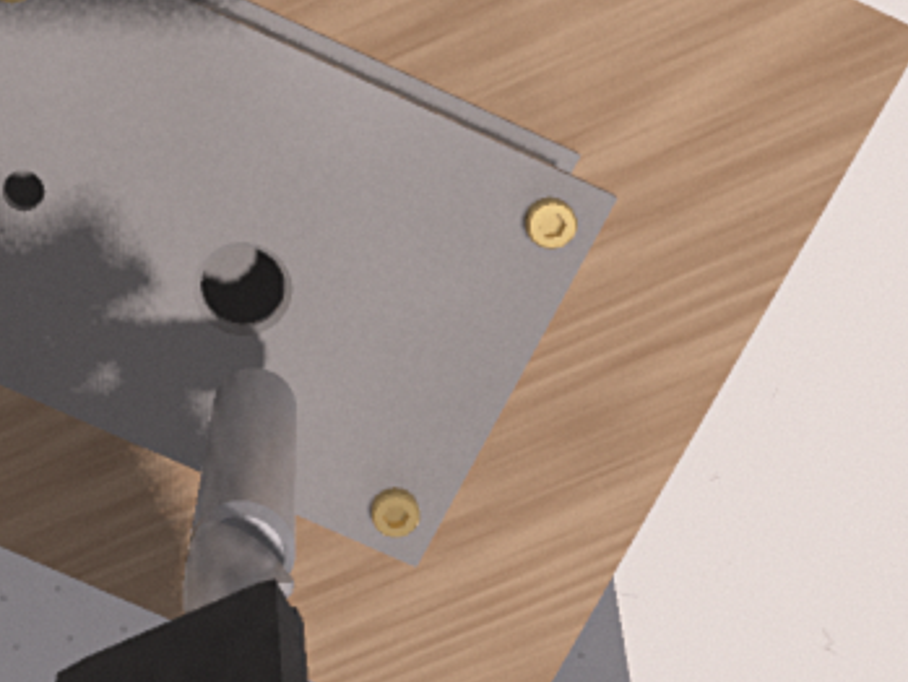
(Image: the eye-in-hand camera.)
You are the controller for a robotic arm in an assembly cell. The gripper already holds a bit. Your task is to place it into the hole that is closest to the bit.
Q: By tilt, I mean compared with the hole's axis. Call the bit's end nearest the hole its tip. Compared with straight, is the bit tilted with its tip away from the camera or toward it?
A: It's tilted with its tip away from the camera.
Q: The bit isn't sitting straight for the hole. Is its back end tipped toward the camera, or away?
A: Toward
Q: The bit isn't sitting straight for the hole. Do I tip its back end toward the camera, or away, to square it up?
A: Away
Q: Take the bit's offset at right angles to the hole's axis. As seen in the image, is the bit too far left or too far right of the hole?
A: Too far right
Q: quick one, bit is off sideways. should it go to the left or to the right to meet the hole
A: to the left
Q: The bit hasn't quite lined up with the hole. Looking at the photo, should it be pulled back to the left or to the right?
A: It should be pulled back to the left.
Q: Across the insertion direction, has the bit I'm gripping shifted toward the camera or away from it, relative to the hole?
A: It has shifted away from the camera.
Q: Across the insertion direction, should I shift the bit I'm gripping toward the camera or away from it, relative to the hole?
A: I should shift it toward the camera.
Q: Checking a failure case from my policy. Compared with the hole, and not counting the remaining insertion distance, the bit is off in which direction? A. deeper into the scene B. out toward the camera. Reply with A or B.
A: A
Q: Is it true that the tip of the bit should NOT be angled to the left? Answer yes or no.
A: no
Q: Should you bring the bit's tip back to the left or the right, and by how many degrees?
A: The left, 2°
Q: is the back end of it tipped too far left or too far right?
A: left
